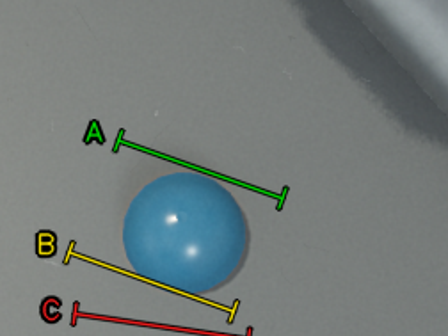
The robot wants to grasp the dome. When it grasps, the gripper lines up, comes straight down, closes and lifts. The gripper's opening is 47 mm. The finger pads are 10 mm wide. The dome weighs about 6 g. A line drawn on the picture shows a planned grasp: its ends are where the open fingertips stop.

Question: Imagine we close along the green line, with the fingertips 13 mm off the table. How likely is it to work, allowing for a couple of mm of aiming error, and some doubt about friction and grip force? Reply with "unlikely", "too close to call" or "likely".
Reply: unlikely
